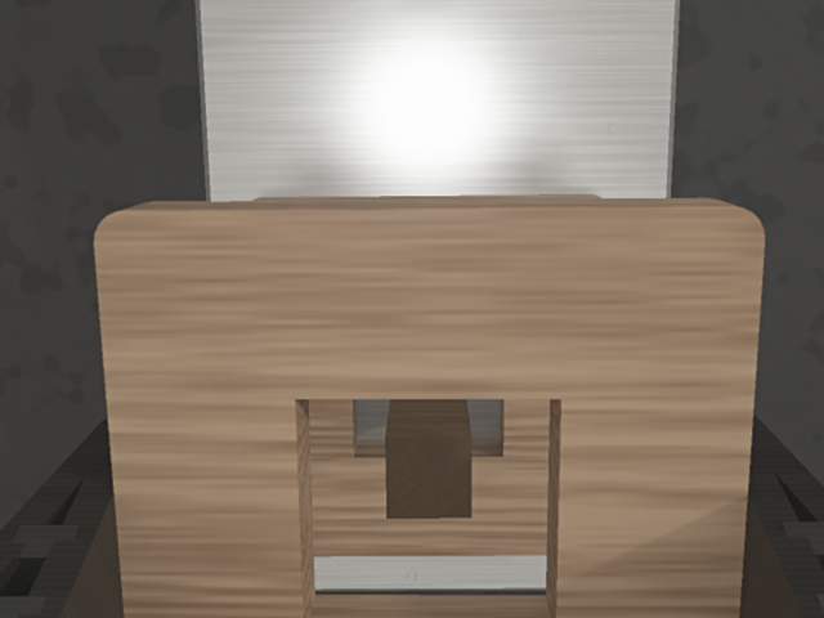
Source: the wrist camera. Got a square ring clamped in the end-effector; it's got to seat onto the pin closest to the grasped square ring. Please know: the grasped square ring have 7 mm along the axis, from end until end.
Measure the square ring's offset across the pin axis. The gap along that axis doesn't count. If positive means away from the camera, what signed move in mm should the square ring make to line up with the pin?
+4.4 mm

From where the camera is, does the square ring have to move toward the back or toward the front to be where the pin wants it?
back

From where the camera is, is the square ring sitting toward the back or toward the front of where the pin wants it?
front
